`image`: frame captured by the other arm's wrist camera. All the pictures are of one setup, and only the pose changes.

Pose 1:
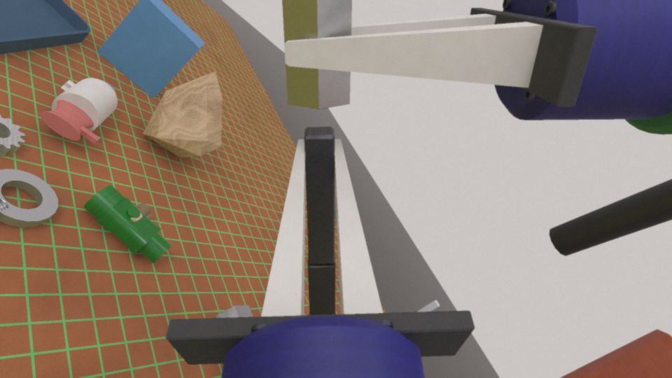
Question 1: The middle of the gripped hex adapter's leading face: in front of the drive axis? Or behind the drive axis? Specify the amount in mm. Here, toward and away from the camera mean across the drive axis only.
0.0 mm

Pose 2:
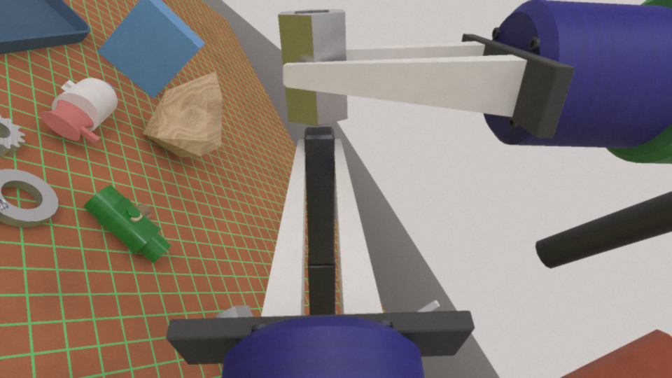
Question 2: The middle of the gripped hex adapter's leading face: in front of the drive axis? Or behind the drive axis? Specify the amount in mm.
behind, 3.6 mm

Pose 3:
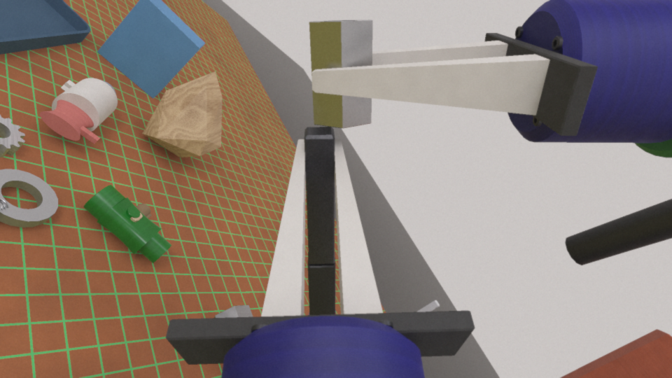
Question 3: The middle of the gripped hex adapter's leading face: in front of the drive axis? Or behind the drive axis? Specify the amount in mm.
behind, 8.4 mm

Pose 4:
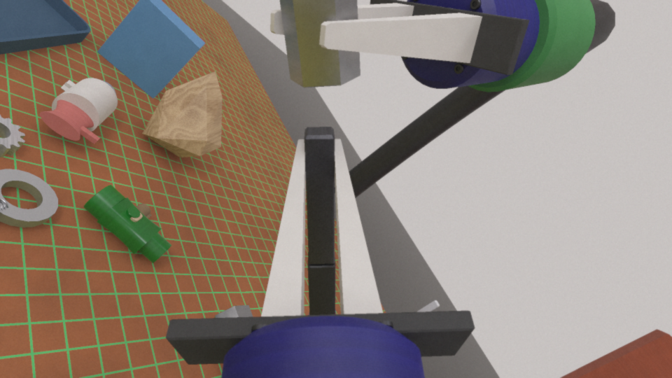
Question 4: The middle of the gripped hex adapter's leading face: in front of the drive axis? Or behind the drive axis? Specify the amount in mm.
in front, 0.1 mm

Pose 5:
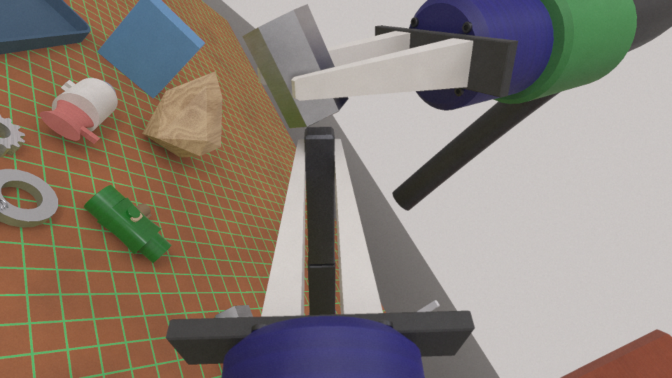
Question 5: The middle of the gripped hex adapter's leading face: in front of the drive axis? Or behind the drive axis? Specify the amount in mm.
behind, 3.8 mm

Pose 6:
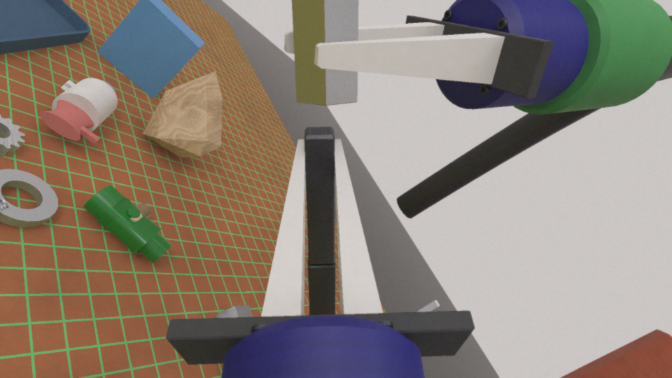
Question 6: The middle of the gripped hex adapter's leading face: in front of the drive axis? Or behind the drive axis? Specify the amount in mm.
behind, 3.1 mm

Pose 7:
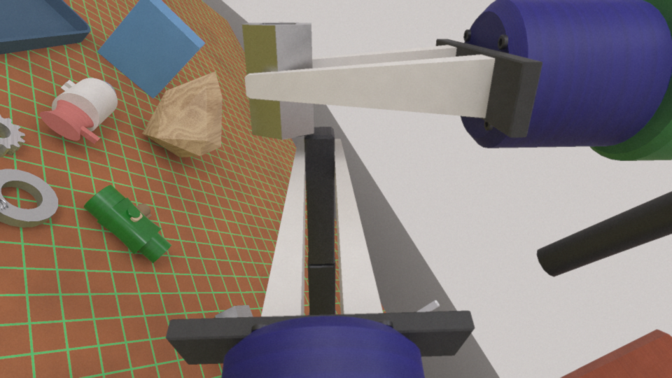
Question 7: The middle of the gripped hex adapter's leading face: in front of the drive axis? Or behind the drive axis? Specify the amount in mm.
in front, 2.8 mm

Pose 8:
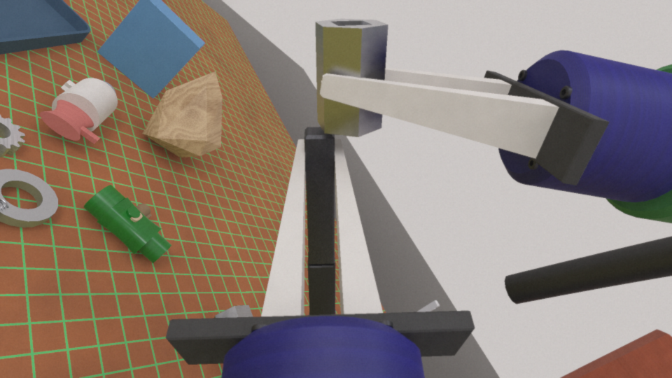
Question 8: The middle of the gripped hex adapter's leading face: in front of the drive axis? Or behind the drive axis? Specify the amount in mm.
behind, 1.2 mm
